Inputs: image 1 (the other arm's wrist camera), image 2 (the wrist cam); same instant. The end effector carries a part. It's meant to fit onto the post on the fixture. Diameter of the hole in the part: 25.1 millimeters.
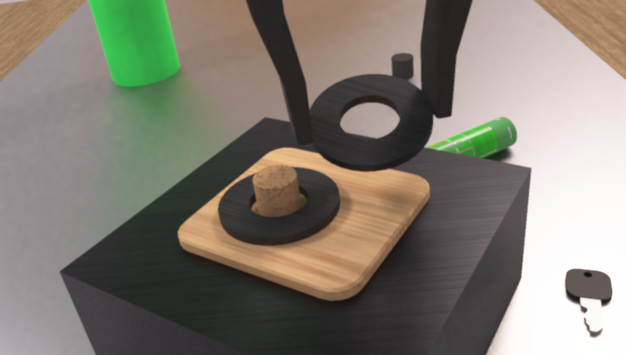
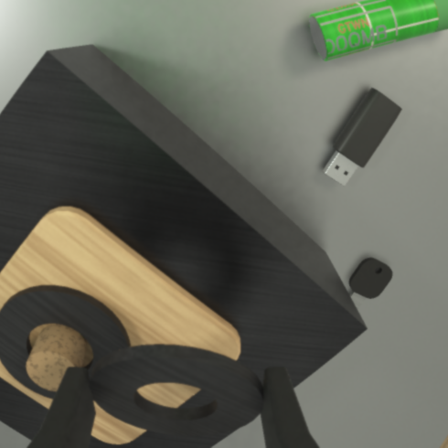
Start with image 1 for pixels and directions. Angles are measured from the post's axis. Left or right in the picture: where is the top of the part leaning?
Left

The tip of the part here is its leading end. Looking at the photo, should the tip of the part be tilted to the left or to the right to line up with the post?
To the left.

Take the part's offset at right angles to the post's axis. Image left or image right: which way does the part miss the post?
Image right

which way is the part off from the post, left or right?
right

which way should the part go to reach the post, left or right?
left

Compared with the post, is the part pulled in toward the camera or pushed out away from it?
Pushed out

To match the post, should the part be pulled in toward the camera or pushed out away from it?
Pulled in

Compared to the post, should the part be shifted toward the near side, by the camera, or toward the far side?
Toward the near side, 11.7 mm.

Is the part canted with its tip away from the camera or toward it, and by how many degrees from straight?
Tip away from the camera, 19°

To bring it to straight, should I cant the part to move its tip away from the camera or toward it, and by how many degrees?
Tip toward the camera, 19°

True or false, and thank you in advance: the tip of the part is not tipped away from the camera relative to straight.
False
